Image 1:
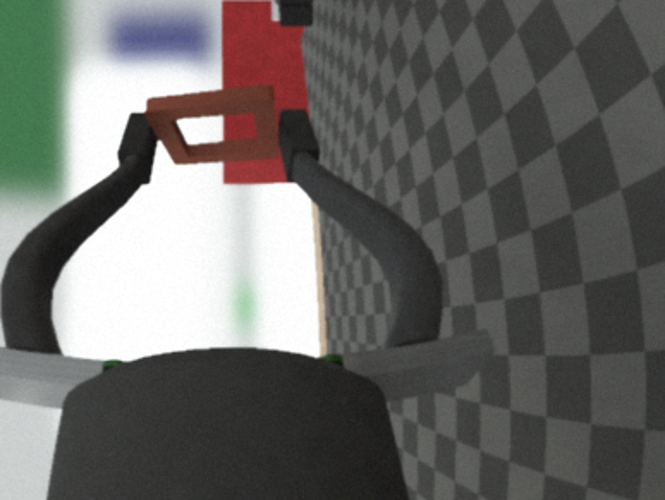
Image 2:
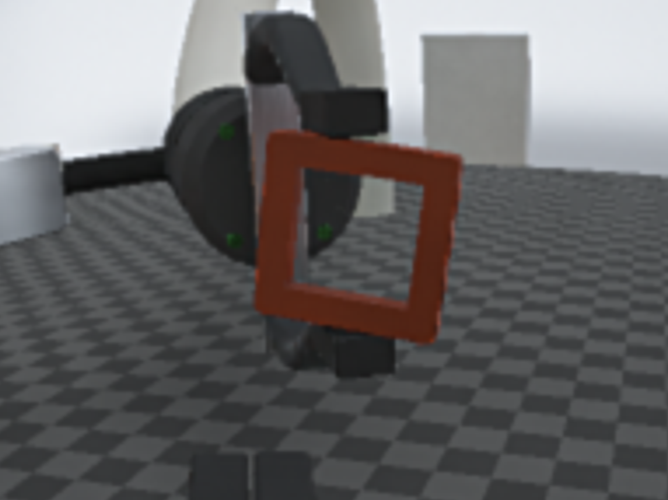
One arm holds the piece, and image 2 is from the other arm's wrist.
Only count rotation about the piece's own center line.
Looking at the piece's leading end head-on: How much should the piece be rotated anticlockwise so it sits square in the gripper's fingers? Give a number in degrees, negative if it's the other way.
9
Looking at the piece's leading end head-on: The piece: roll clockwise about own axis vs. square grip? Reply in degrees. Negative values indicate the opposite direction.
9
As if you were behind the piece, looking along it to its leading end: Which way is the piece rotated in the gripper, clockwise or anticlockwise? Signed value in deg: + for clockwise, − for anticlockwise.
-9
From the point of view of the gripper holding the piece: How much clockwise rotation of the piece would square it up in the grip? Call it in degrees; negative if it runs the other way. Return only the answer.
9
